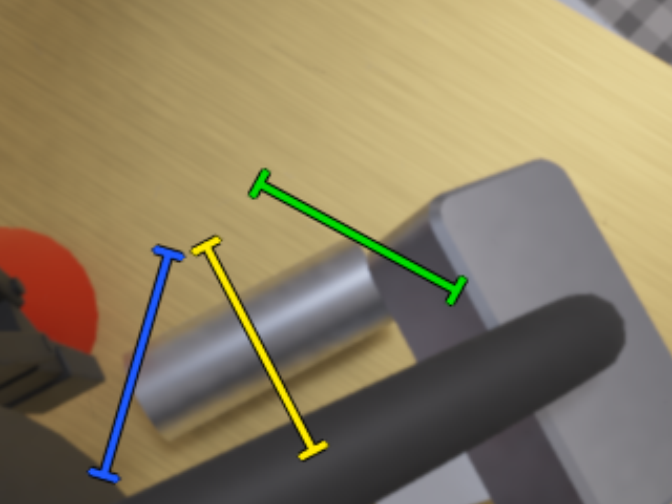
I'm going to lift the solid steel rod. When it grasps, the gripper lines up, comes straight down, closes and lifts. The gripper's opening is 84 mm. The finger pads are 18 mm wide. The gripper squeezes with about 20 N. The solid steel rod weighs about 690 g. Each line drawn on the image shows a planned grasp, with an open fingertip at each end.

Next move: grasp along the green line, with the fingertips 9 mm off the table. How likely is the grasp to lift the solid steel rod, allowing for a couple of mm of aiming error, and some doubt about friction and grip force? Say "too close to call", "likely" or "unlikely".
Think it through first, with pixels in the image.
Open fingertips: [259, 183] and [456, 290]
Way in: clear.
The fingers overlap it by 25 mm from their tips.
They only catch its edge, so the first finger pushes it aside.
Answer: unlikely
